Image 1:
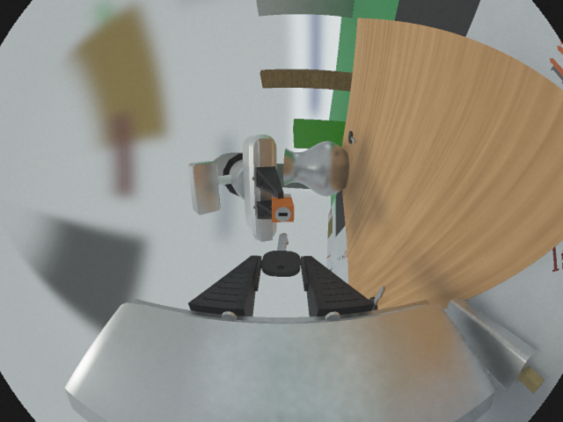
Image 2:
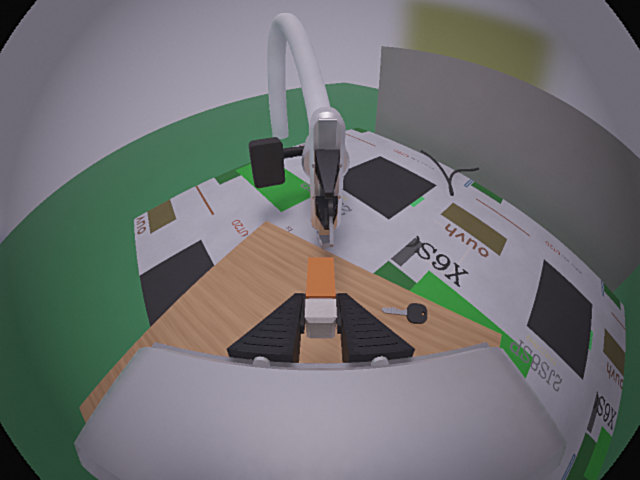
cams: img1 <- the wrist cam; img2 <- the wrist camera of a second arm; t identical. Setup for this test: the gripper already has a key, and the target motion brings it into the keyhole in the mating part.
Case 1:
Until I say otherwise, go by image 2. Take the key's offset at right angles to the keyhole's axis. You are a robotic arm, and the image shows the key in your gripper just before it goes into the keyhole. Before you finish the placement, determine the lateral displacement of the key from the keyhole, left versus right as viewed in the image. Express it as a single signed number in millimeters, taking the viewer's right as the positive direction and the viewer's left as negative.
+7.2 mm
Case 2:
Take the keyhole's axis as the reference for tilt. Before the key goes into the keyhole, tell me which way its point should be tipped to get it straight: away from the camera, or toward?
Toward
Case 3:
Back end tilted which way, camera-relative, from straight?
Toward the camera.
